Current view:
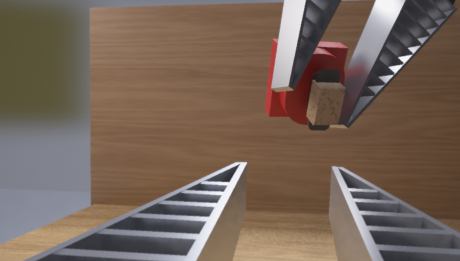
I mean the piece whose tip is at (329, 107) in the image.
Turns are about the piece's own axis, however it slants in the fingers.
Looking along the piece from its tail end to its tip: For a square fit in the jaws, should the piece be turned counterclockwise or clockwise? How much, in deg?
32 degrees counterclockwise
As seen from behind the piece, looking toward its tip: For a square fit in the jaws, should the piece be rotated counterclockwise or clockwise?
Counterclockwise
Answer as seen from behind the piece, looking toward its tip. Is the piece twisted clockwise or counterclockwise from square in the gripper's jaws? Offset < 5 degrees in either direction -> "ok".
Clockwise
